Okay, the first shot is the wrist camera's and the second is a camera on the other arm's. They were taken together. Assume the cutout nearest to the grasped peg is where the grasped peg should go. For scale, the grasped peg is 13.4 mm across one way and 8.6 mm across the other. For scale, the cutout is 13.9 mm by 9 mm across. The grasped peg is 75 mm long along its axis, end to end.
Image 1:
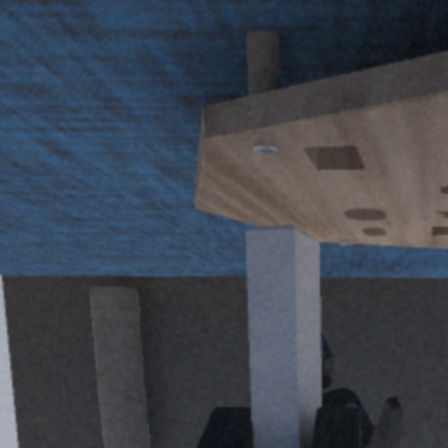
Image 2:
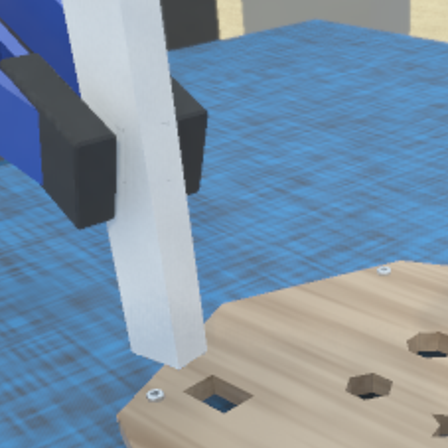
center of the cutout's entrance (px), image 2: (218, 393)
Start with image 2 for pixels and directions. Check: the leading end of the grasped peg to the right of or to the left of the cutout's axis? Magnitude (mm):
left, 8.9 mm
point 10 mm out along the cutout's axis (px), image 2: (213, 354)
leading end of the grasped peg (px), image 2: (170, 354)
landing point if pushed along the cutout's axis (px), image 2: (178, 405)
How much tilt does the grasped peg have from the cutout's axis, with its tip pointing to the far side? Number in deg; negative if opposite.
-1
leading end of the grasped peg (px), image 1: (284, 232)
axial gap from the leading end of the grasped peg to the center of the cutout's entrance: 12.7 mm
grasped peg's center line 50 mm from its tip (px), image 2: (127, 101)
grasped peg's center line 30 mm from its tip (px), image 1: (288, 404)
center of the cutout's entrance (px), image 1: (335, 159)
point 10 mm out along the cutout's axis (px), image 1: (336, 219)
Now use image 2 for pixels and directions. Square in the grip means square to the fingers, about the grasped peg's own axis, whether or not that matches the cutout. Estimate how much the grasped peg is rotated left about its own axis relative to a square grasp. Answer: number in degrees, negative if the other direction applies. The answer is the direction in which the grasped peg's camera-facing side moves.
-14
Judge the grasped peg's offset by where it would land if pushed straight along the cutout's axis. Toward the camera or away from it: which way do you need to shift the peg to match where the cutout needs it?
Away
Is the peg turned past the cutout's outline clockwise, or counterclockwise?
counterclockwise
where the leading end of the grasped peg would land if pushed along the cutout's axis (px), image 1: (282, 154)
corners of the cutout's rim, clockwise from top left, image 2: (182, 391), (212, 374), (254, 395), (224, 413)
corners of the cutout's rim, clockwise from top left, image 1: (302, 147), (356, 146), (365, 169), (317, 170)
